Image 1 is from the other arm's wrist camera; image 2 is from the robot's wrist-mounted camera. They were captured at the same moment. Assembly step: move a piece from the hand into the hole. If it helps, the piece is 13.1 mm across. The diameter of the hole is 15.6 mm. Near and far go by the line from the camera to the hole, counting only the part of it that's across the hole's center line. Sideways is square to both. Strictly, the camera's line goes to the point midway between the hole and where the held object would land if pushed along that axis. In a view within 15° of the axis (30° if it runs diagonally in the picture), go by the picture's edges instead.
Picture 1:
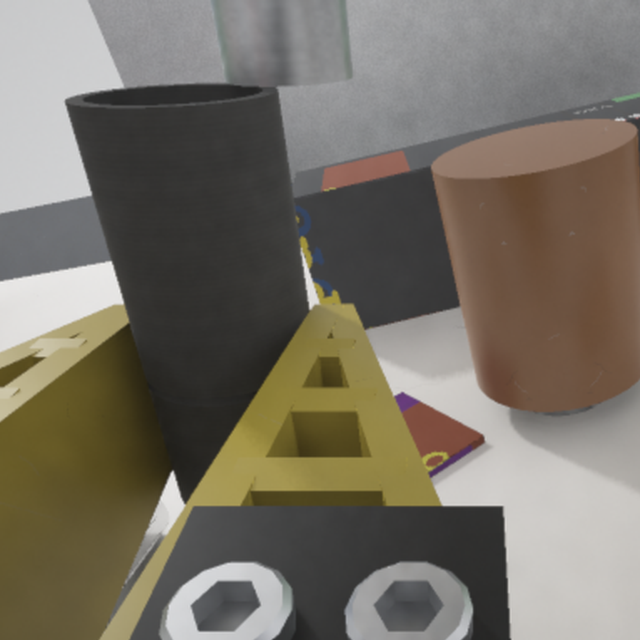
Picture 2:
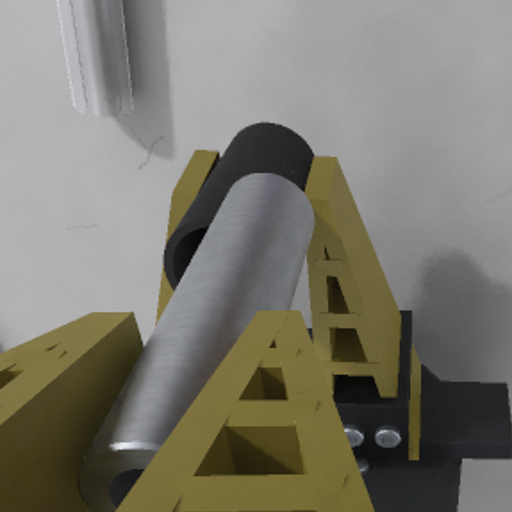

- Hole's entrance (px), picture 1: (176, 93)
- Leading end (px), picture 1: (290, 78)
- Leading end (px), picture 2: (270, 216)
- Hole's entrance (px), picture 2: (224, 273)
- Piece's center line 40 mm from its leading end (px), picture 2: (202, 380)
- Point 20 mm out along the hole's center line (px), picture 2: (190, 344)
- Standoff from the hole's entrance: 0 mm
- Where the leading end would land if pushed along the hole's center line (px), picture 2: (270, 215)
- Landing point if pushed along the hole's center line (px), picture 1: (290, 81)

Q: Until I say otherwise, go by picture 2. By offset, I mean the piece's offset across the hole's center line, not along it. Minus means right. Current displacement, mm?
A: -3 mm

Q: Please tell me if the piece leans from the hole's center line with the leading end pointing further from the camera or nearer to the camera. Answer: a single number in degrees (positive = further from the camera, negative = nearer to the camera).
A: -1

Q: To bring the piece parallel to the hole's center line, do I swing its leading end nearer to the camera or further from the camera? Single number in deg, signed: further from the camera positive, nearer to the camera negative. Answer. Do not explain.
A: 1

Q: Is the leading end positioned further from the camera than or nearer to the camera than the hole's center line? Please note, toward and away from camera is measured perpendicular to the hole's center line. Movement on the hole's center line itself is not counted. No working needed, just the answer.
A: Nearer

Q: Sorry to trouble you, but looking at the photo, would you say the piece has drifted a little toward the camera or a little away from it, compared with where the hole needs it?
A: toward

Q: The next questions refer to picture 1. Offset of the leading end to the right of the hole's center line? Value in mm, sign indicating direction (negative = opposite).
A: 11

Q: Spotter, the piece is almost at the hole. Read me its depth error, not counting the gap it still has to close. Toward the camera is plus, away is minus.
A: -7 mm

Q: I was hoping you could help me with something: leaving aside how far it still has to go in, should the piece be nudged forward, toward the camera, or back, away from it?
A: forward
